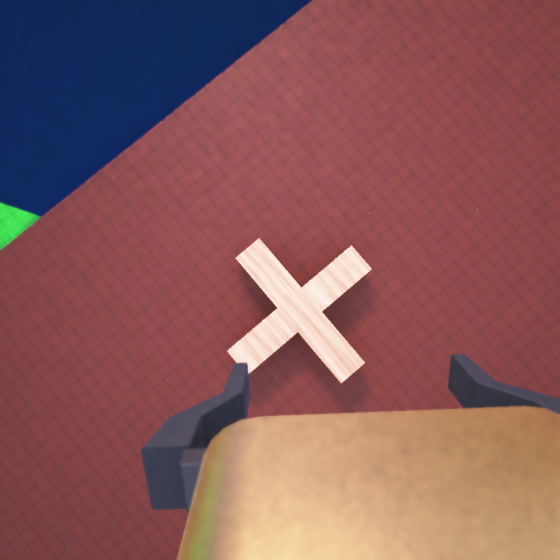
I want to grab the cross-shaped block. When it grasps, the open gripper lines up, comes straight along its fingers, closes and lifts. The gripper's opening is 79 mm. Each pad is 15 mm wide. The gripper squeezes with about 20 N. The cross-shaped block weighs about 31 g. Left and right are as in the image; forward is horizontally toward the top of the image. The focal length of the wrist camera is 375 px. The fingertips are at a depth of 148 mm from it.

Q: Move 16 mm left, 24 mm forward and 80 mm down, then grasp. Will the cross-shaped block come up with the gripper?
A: Yes.

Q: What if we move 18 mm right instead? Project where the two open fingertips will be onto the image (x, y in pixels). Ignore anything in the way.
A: (295, 379) and (496, 371)

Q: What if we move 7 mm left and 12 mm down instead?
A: (233, 373) and (419, 366)

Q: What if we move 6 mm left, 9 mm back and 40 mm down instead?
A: (244, 381) and (402, 375)

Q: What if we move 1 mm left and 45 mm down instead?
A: (255, 360) and (408, 354)
